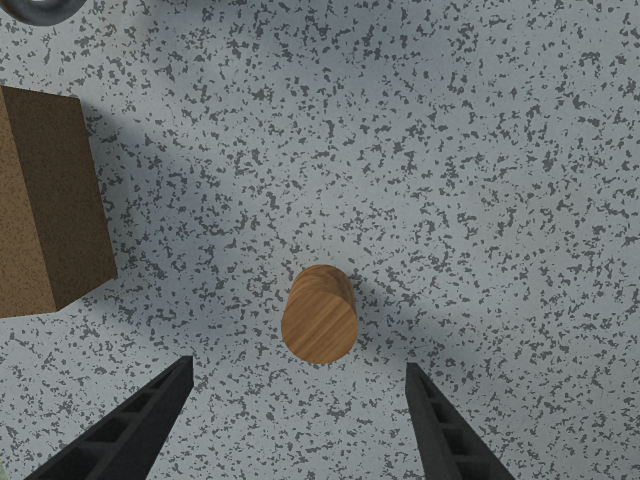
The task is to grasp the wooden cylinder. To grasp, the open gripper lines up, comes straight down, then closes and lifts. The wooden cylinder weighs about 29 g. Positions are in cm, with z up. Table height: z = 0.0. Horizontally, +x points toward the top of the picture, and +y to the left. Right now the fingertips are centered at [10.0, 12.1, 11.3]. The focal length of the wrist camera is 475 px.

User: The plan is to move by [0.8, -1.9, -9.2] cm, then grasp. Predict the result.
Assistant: A finger catches its edge, and pushes it aside.

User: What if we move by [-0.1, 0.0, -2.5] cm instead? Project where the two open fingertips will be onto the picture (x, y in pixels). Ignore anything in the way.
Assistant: [212, 341] and [396, 346]

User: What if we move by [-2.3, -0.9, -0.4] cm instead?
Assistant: [226, 426] and [428, 433]

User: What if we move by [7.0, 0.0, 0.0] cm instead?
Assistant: [180, 154] and [414, 158]
